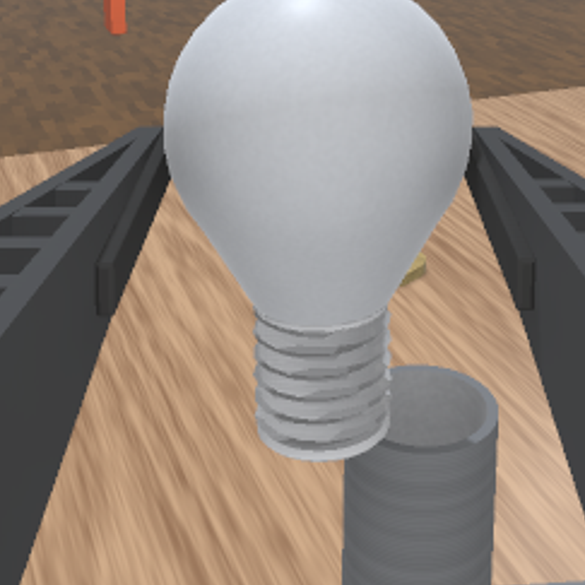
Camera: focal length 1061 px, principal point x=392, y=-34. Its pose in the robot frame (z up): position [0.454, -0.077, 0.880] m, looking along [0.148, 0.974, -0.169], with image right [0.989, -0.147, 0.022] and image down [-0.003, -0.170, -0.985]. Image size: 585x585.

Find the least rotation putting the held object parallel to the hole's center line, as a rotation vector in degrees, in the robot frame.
[4, 1, 0]
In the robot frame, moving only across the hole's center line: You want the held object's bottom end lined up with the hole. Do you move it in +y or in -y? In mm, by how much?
+y, 7.1 mm
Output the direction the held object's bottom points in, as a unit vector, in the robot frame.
[0.02, -0.06, -1.00]
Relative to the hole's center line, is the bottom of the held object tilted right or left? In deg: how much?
Right, 2 degrees
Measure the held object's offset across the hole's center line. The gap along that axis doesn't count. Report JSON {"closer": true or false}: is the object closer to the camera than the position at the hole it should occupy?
{"closer": true}
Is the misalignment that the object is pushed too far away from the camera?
No
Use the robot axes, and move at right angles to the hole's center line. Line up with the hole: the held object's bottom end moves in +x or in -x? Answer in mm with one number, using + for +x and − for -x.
13.6
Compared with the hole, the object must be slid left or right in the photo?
Right
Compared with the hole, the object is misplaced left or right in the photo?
Left
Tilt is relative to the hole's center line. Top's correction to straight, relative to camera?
3° toward the camera.
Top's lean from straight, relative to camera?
3° away from the camera.
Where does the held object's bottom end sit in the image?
x=323, y=426
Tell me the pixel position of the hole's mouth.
x=421, y=406
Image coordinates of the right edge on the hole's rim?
x=487, y=407
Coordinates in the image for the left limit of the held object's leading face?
x=261, y=426
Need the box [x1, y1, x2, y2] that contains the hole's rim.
[356, 370, 487, 446]
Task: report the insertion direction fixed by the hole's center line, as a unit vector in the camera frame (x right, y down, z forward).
[-0.02, 0.99, 0.17]
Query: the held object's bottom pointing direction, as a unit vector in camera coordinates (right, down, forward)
[0.01, 0.99, 0.11]
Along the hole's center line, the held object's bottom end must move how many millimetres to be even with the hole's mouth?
2.7 mm
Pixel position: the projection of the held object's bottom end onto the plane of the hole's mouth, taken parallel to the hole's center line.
x=323, y=446
